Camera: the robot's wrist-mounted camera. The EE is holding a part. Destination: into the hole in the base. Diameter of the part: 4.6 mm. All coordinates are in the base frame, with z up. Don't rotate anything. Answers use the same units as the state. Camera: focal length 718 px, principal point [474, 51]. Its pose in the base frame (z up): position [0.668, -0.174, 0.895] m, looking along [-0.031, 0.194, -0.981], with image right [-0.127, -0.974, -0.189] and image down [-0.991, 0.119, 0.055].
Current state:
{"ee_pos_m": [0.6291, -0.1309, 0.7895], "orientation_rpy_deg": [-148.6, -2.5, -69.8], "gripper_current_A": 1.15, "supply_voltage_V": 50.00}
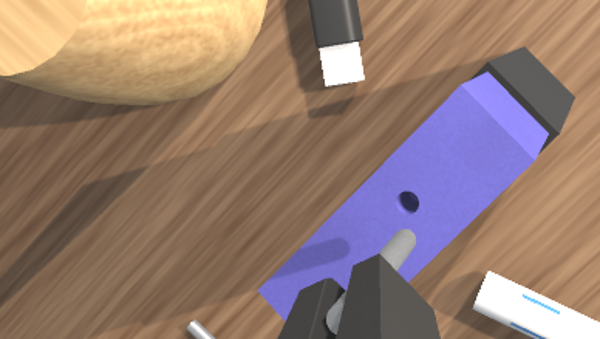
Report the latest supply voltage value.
50.00 V

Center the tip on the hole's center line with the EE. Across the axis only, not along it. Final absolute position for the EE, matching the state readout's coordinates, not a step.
[0.6339, -0.1290, 0.7895]
